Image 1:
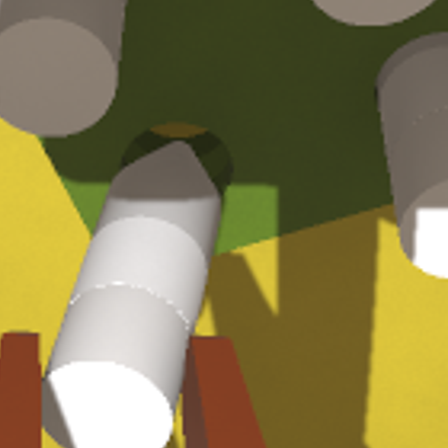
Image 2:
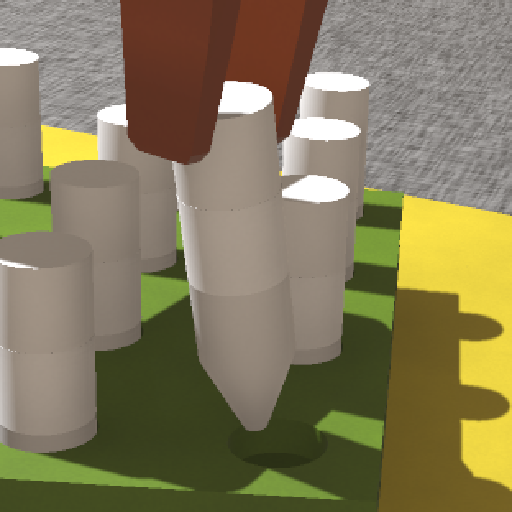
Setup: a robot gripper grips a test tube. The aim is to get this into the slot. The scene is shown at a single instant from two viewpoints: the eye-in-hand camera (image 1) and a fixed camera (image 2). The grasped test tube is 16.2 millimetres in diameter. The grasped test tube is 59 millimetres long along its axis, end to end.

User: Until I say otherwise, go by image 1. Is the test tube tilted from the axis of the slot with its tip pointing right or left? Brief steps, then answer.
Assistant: Tip at [179, 153]
50 mm back along its center line: [116, 367]
If it were straight, that would be at [168, 389]
The difference has a component of 52.6 px left
At about 8.28 px/mm, that's 52.6 / 8.28 = 6.4 mm
Its tail end leans asin(6.4 / 50) = 7° that way, so its tip points right
So: Right

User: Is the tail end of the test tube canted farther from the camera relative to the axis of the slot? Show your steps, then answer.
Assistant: Tip at [179, 153]
50 mm back along its center line: [116, 367]
If it were straight, that would be at [168, 389]
The difference has a component of 17.5 px closer to the camera
At about 5.86 px/mm, that's 17.5 / 5.86 = 3.0 mm
Its tail end leans asin(3.0 / 50) = 3° that way, so its tip points farther from the camera
So: No

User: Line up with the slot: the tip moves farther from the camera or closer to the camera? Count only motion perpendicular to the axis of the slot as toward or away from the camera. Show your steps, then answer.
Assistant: Image 1: tip at [179, 153], slot at [176, 170]
Image 2: tip at [255, 424], slot at [278, 442]
Let g be the gap along the axis, d the offset away from image 1's camera, and s the offset to the right in image 1
s ≈ 0.3 mm
In image 1 it looks -2.6 mm out along the axis: 0.58 g + 0.81 d = -2.6
In image 2 it looks 2.9 mm out along the axis: 0.87 g - 0.23 d + 0.43 s = 2.9
Solving: g = 2.0 mm, d = -4.6 mm
So: Farther
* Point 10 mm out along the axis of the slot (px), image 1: [174, 210]
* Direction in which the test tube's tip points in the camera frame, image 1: [0.27, -0.63, 0.73]
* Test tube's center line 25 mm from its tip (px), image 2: [241, 296]
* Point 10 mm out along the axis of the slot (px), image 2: [279, 390]
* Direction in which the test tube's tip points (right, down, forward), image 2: [0.02, 0.88, 0.48]
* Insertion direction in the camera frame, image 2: [-0.08, 0.92, 0.39]
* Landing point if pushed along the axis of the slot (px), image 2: [255, 435]
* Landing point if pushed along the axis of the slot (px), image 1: [179, 145]
